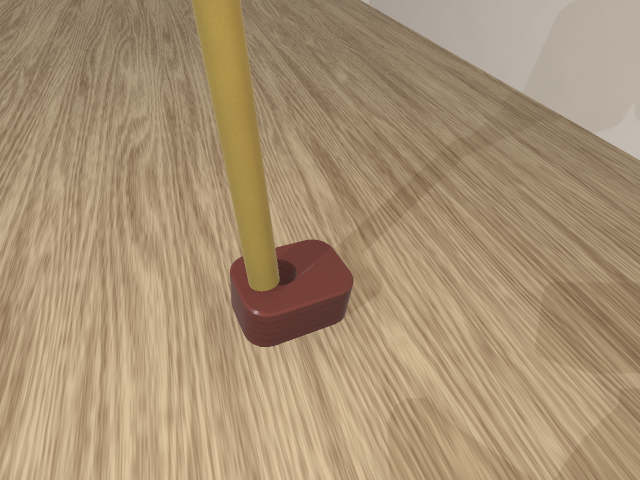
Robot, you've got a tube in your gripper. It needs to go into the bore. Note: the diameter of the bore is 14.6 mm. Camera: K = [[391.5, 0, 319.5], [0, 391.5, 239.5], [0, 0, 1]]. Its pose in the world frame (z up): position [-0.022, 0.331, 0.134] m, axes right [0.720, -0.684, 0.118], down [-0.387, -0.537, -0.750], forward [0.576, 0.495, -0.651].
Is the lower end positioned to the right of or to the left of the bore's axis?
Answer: left
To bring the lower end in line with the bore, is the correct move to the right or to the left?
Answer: right
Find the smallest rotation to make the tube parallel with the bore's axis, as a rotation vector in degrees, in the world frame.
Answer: [10, 3, 0]
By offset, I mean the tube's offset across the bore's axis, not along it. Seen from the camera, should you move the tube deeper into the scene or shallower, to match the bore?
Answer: Deeper
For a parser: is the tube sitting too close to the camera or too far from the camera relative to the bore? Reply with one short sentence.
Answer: It is too close to the camera.
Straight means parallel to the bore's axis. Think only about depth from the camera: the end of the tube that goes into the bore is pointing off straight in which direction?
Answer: Toward the camera
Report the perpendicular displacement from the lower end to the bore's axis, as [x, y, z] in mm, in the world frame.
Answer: [9.0, 2.0, 0.0]
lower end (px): (264, 280)
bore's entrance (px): (278, 272)
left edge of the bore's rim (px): (260, 271)
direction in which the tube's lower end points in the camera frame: [0.05, 0.81, 0.58]
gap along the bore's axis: 2.5 mm
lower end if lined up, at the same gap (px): (279, 267)
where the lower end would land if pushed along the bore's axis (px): (264, 285)
